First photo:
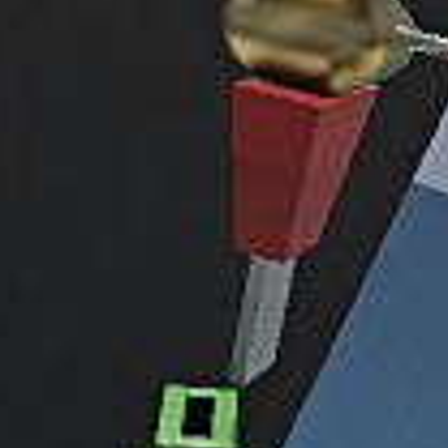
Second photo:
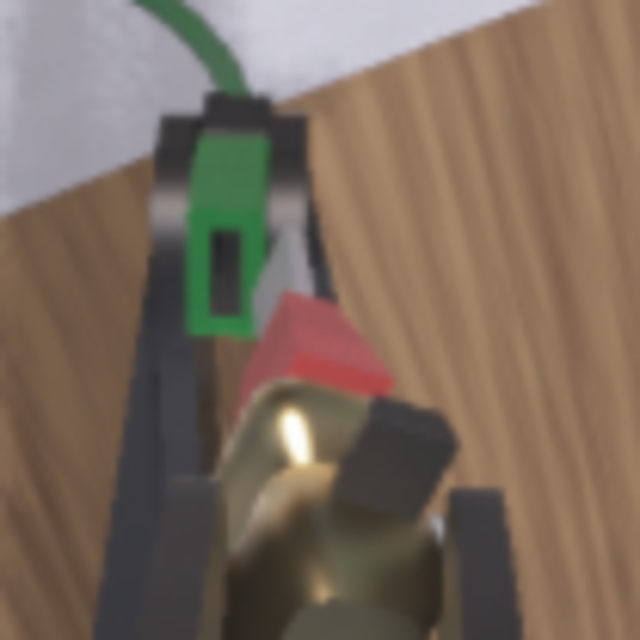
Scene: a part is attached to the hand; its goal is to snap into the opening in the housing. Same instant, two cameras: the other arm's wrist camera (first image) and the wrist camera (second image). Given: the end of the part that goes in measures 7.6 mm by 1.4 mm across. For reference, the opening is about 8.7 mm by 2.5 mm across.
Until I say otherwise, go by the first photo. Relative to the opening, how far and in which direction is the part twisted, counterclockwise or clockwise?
It's twisted 21° clockwise.
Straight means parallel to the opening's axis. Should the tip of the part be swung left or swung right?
It should be swung right.
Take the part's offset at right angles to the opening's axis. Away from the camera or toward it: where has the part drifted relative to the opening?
Away from it
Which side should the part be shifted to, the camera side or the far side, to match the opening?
The camera side, 3 mm.
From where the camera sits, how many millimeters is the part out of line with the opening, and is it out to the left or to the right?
4 mm, to the right
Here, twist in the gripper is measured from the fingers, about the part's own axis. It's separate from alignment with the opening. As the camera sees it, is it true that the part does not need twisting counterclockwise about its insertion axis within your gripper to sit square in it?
No
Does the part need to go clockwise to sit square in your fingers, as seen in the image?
No
